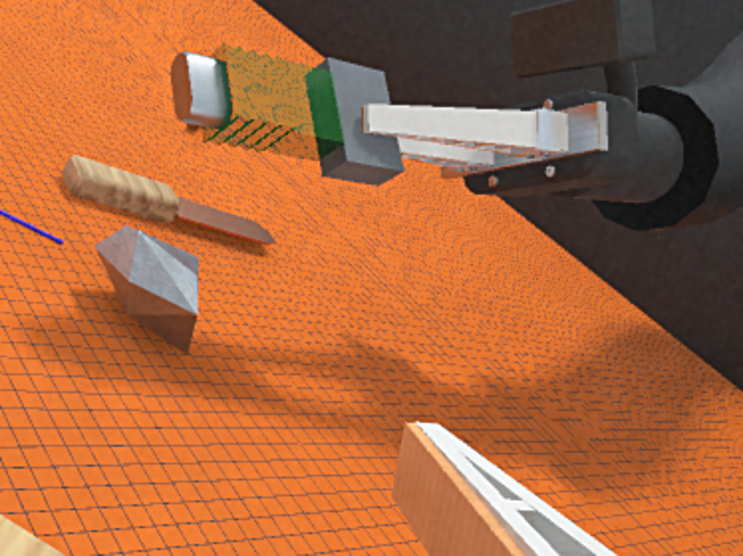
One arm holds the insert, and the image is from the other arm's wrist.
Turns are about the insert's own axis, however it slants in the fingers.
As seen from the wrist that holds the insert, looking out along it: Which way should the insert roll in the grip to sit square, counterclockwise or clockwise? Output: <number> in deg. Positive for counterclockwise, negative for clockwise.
+17
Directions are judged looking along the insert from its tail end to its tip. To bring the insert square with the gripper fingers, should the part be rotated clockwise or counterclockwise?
Counterclockwise
